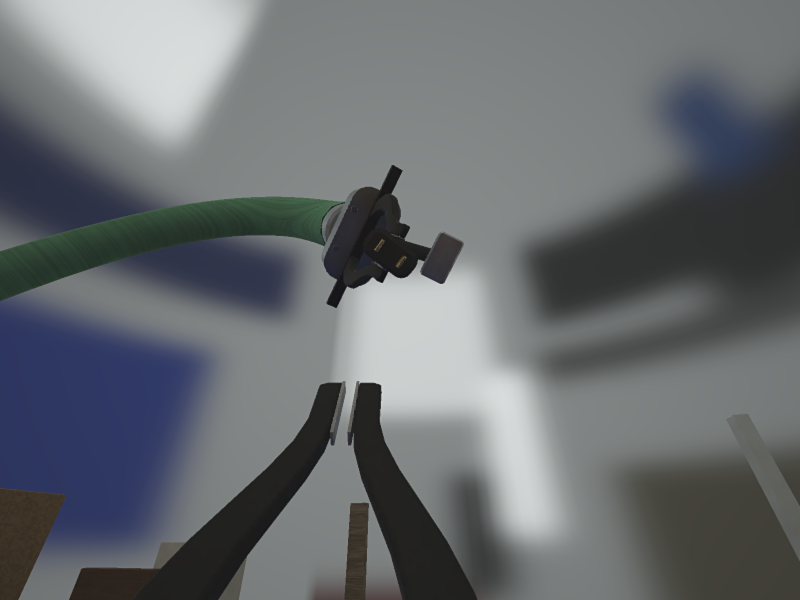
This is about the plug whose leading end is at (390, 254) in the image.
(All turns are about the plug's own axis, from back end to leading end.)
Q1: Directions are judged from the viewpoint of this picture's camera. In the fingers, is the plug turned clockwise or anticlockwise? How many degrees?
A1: 11° clockwise
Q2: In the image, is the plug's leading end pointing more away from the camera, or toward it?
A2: Toward
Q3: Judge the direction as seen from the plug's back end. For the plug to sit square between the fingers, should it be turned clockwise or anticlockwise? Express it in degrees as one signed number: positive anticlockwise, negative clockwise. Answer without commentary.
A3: -11
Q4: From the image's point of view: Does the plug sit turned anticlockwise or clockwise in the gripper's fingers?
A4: Clockwise
